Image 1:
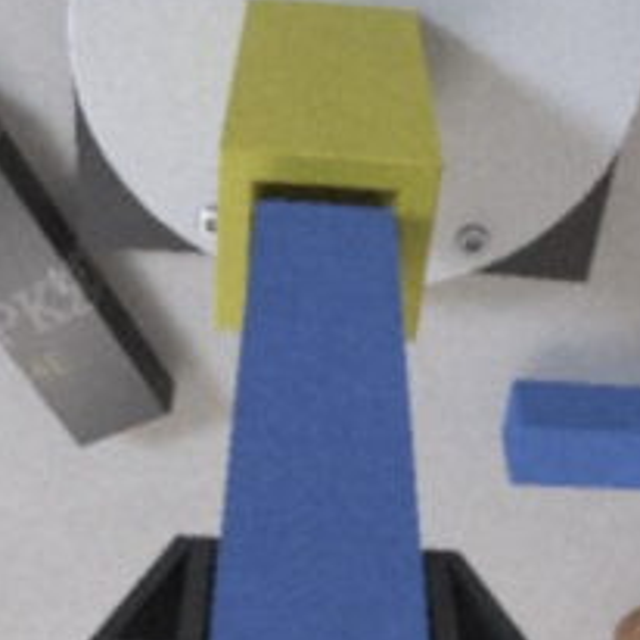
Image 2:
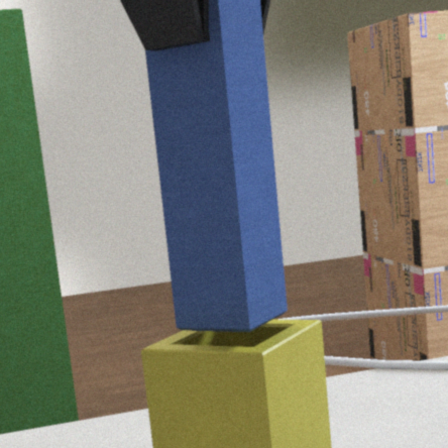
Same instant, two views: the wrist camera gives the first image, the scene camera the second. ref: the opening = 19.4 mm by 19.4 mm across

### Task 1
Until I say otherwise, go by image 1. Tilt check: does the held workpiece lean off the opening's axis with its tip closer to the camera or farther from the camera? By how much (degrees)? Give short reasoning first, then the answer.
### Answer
If it were straight, the held workpiece would be seen about 32° from end-on
It's seen about 32° from end-on
Its back end leans 32 - 32 = 0°
Final answer: 0°
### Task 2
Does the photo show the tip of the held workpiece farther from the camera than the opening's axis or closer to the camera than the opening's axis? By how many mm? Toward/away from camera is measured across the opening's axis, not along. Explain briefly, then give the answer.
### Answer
Image 1: tip at (320, 260), opening at (322, 250)
Image 2: tip at (233, 322), opening at (233, 333)
Let g be the gap along the axis, d the offset away from image 1's camera, and s the offset to the right in image 1
s ≈ -0.3 mm
In image 1 it looks 1.4 mm out along the axis: 0.52 g + 0.85 d = 1.4
In image 2 it looks 2.6 mm out along the axis: 0.97 g + 0.1 d - 0.2 s = 2.6
Solving: g = 2.6 mm, d = 0.0 mm
Final answer: 0.0 mm
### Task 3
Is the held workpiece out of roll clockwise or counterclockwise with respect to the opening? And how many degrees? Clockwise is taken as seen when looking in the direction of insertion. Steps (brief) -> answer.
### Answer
Across its tip, its midline runs from (259, 256) to (380, 264)
Matched to the opening, that would run from (259, 256) to (380, 264)
So it's rolled about 0°
Final answer: 0°
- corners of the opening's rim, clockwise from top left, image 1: (255, 183), (400, 194), (384, 312), (249, 303)
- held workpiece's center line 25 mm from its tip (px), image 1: (317, 371)
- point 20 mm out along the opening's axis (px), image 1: (321, 334)
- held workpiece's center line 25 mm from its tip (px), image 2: (221, 209)
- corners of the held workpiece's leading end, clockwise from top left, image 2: (181, 330), (219, 313), (283, 314), (248, 332)
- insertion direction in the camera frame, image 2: [0.09, 0.98, 0.19]
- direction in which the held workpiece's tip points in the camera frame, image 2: [0.09, 0.98, 0.19]
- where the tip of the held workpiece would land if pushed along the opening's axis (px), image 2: (234, 333)
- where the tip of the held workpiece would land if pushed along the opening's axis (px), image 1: (320, 250)
